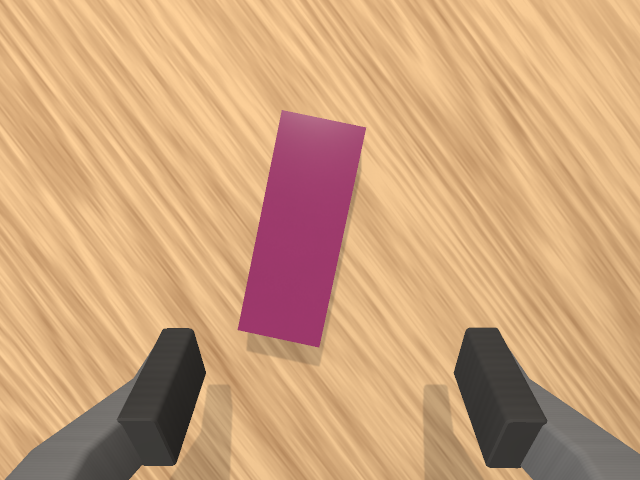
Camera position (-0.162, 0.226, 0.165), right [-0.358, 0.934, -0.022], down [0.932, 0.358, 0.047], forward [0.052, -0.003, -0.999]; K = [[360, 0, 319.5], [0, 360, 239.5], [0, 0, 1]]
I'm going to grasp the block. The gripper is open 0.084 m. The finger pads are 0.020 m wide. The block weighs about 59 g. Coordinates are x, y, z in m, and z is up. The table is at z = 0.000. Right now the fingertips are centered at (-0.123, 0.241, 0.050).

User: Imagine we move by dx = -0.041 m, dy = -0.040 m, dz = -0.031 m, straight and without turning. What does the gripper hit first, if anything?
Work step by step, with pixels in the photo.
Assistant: Path of the gripper's tip: (328, 351) to (272, 195)
Height above the table: 0.050 m to 0.018 m
Nothing is in the way.
Answer: Nothing
